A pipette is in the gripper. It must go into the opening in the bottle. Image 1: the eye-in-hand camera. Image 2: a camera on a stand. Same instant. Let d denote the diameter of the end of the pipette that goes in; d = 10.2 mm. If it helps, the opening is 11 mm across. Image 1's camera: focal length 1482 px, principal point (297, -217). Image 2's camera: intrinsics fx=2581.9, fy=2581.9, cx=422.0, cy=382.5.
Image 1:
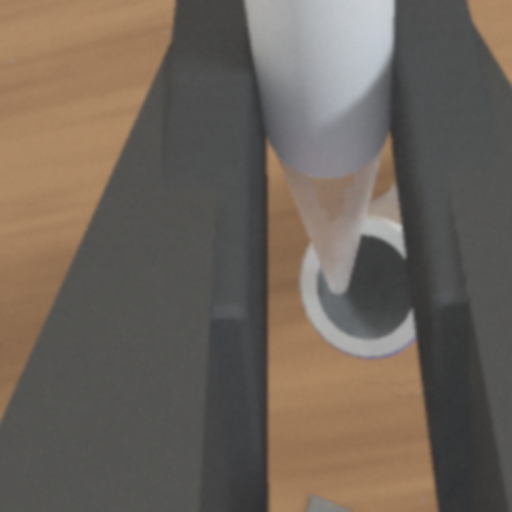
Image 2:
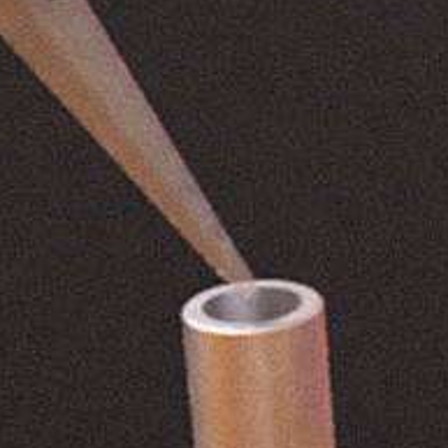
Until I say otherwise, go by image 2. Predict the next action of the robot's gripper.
Swing the pipette's tail end 31° to the right and 7° toward the viewer, pivoting on its leading end. Shift the pipette 2.6 mm away from the viewer. Then guide it straight in.
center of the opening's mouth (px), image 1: (365, 286)
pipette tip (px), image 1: (338, 284)
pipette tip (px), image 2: (254, 298)
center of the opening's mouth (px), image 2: (252, 304)
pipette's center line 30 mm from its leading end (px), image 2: (83, 69)
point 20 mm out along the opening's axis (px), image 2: (236, 126)
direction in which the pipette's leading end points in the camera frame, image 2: [0.57, 0.78, 0.26]
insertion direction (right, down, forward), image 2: [0.06, 0.92, 0.38]
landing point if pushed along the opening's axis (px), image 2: (255, 312)
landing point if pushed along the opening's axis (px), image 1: (342, 281)
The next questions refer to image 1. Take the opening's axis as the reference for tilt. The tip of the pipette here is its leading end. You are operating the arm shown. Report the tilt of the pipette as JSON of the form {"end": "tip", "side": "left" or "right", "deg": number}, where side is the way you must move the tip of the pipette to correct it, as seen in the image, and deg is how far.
{"end": "tip", "side": "right", "deg": 13}
